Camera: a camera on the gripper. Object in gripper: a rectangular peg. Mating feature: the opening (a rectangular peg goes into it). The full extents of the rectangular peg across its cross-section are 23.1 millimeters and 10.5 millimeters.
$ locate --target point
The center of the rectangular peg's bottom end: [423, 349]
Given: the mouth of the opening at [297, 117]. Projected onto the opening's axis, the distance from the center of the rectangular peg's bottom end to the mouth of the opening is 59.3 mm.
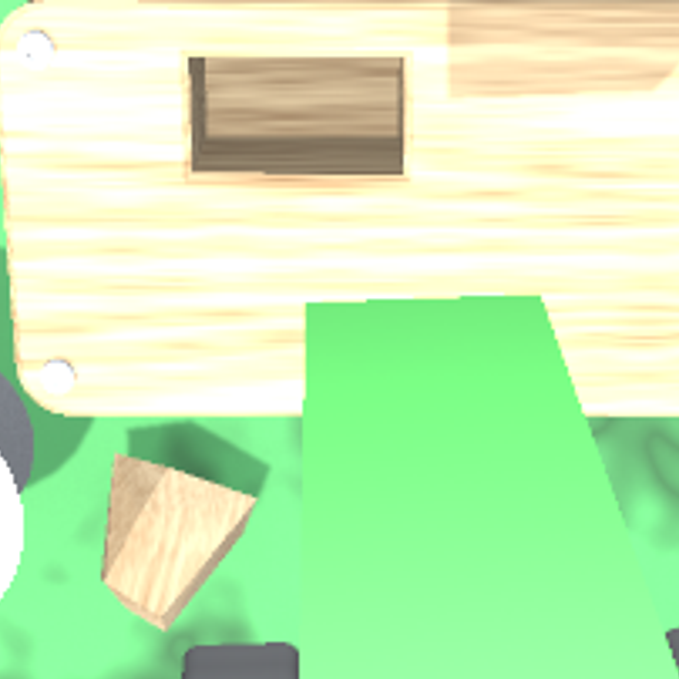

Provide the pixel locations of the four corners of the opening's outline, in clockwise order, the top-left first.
[187, 57], [405, 58], [404, 175], [191, 175]

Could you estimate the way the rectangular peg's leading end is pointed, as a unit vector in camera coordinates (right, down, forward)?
[-0.02, -0.49, 0.87]

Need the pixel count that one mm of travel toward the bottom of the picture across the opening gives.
8.5

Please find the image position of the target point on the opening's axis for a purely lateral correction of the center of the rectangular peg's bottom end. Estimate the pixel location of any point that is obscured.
[284, 208]

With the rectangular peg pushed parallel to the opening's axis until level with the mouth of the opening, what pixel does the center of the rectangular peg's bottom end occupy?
[407, 230]

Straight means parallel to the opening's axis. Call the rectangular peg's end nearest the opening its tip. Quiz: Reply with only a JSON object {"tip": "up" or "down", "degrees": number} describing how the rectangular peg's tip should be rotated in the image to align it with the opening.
{"tip": "down", "degrees": 3}

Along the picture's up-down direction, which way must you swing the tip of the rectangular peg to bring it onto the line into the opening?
Downward

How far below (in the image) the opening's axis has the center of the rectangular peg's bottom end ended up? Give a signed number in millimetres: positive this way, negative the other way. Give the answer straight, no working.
13.6

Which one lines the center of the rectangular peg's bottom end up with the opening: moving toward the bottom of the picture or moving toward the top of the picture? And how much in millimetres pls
up, 13.6 mm

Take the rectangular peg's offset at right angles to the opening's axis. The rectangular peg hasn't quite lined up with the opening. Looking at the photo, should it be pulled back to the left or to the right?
It should be pulled back to the left.

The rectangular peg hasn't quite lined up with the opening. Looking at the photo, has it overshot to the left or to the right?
It has overshot to the right.

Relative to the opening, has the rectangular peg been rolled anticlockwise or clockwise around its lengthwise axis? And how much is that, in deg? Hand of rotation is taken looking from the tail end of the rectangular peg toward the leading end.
anticlockwise, 2 deg

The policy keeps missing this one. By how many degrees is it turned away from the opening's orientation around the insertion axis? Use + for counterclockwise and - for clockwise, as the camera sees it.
2°

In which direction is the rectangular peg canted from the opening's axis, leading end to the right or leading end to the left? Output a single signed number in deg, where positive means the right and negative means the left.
-1
